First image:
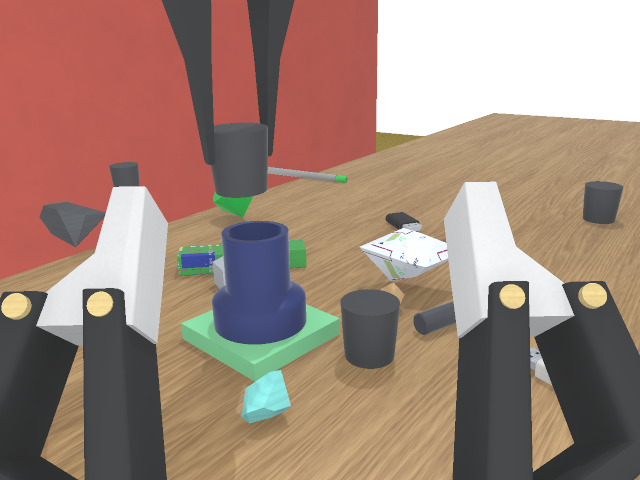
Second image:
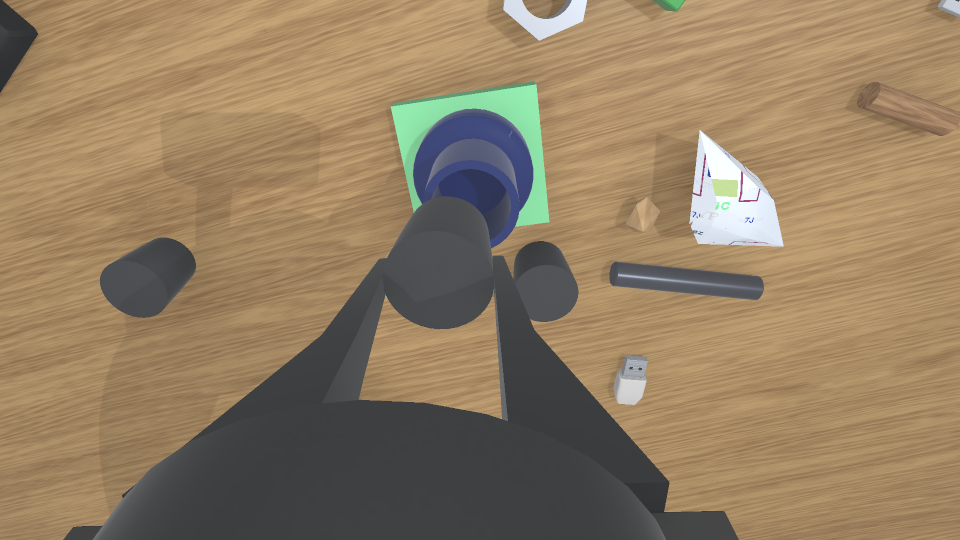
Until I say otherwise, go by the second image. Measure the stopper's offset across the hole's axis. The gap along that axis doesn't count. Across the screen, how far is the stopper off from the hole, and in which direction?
6.7 mm to the left
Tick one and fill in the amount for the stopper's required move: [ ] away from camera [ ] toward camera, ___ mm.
Toward camera, 1.3 mm
